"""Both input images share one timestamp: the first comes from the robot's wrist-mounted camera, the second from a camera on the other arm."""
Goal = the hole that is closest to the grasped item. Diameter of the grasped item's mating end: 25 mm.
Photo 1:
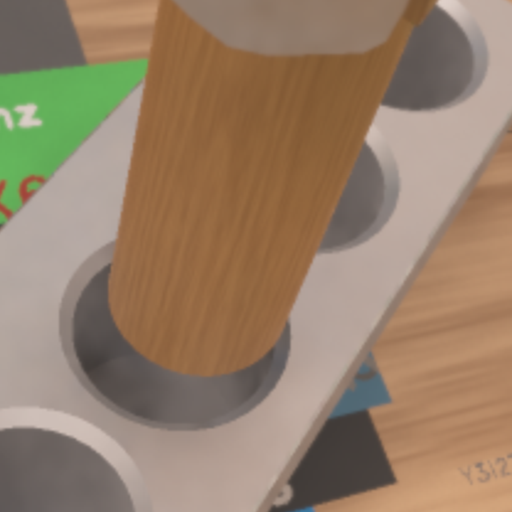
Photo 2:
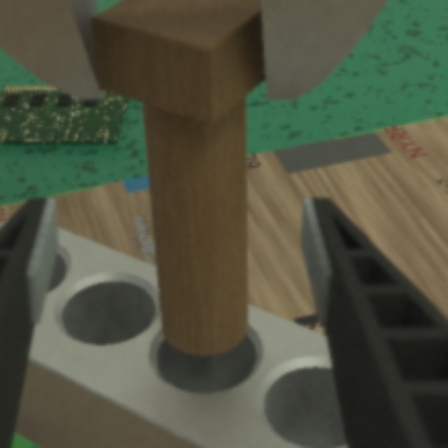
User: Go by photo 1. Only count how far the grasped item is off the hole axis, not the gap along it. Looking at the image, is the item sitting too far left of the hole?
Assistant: No
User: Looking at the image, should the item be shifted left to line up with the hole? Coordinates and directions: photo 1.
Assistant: Yes
